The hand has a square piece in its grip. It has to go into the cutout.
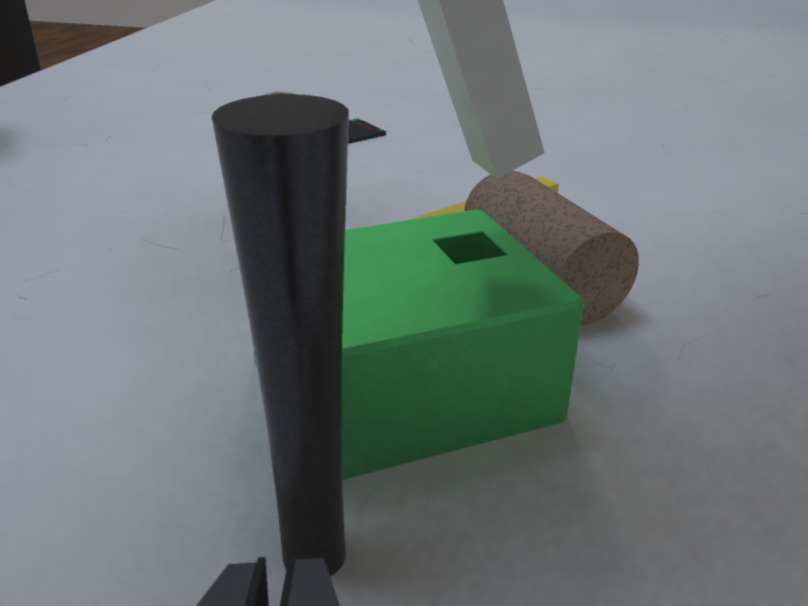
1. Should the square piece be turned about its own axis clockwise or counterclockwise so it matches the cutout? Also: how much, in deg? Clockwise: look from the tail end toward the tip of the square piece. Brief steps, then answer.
Across its tip, its midline runs from (484,169) to (530,144)
Matched to the cutout, that would run from (484,169) to (530,144)
So it's rolled about 0°
Answer: 0°

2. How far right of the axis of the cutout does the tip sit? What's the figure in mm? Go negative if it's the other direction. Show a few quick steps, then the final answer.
Tip at (507,156), cutout at (469,246)
Gap along the axis ≈ 20.7 mm
Pushed straight in, it lands at (501,235)
Its miss has a component of 30.8 px right
Scale that way ≈ 4.04 px/mm
Offset = 30.8 / 4.04 = 7.6 mm
Answer: 7.6

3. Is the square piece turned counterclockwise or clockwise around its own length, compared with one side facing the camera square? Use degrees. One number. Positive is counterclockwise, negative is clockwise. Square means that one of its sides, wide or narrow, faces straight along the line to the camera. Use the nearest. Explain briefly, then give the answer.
Across its tip, its midline runs from (484,169) to (530,144)
Square to the camera, that would run from (481,165) to (534,148)
So it's rolled about 20° counterclockwise
Answer: 20

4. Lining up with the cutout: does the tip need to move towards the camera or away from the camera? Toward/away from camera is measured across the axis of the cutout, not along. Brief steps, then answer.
Tip at (507,156), cutout at (469,246)
Gap along the axis ≈ 20.7 mm
Pushed straight in, it lands at (501,235)
Its miss has a component of 13.6 px away from the camera
Scale that way ≈ 1.78 px/mm
Offset = 13.6 / 1.78 = 7.6 mm
Answer: towards

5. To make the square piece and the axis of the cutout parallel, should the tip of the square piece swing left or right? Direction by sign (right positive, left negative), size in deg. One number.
-19

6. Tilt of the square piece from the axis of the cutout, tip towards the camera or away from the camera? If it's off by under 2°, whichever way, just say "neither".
away
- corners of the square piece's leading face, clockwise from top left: (472,160), (517,135), (544,153), (496,179)
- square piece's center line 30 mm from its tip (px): (471,39)
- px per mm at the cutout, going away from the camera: 1.8
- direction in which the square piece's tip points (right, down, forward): [0.34, 0.73, 0.59]
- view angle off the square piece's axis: 61°
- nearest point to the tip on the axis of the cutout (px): (474,166)
